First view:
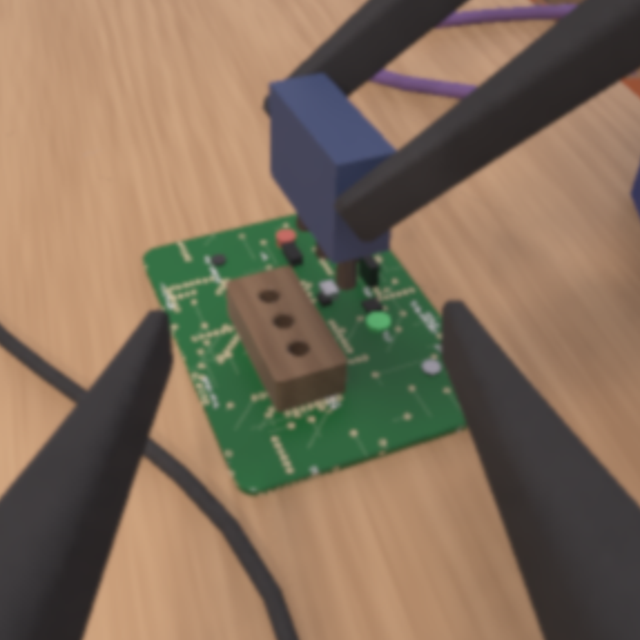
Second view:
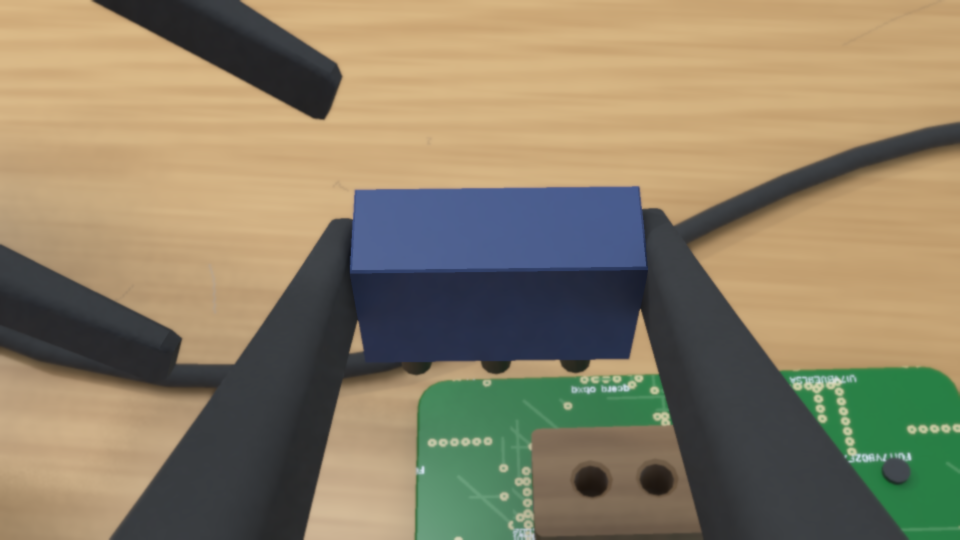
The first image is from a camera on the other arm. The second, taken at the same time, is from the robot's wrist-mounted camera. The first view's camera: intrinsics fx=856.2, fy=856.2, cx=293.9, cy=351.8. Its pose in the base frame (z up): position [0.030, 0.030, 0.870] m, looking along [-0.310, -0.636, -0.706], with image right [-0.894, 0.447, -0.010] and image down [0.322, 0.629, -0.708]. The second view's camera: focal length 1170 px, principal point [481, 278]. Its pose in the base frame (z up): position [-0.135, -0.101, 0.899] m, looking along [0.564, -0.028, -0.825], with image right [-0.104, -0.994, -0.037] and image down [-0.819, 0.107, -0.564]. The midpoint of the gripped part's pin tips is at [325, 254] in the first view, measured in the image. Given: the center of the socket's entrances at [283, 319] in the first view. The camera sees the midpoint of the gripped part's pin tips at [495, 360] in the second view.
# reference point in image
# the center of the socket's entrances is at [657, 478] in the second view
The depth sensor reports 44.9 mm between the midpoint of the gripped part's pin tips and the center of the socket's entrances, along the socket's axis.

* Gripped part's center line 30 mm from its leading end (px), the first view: [329, 136]
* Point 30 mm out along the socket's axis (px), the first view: [281, 236]
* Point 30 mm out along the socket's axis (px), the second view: [673, 399]
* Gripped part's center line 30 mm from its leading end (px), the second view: [497, 249]
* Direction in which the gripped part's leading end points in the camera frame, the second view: [0.00, 0.54, 0.84]
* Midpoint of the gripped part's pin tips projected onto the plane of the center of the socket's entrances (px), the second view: [502, 484]
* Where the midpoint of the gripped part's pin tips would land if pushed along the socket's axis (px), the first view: [322, 386]
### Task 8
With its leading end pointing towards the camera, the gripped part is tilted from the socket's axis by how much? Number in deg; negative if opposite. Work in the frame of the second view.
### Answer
-1
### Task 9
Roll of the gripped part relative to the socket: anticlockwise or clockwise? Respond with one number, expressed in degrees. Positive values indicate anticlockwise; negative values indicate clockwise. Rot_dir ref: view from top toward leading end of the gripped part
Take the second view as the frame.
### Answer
0
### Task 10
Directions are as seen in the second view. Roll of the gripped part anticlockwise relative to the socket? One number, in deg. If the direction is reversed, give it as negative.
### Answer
0
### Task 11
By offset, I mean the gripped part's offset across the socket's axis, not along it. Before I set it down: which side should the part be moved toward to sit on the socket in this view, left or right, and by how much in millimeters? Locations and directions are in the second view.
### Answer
Right, 28 millimeters
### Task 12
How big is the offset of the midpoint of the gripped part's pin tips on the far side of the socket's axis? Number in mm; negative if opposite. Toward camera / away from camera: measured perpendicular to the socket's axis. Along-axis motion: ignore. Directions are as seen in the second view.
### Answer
-4
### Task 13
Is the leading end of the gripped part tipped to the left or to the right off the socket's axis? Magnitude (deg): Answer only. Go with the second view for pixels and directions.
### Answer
Left, 2°
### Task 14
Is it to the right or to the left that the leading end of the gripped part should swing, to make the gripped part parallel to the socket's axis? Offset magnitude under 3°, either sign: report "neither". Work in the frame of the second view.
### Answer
neither
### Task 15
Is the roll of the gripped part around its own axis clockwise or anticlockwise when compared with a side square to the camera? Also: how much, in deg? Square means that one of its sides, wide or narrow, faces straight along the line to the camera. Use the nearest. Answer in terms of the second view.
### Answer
Anticlockwise, 2°
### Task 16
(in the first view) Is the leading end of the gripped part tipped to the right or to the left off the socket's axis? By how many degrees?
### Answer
Left, 1°
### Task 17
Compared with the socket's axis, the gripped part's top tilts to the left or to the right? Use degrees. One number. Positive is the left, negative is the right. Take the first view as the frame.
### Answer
-1
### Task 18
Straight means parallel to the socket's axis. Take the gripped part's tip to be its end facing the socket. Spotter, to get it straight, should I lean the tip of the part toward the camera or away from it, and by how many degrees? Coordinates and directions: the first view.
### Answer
Away from the camera, 2°
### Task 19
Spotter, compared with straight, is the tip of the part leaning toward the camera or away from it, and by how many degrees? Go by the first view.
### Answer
Toward the camera, 2°
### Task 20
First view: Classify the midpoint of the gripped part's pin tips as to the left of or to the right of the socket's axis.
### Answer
Right
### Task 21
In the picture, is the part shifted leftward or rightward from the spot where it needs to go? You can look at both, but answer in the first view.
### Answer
It's shifted rightward.
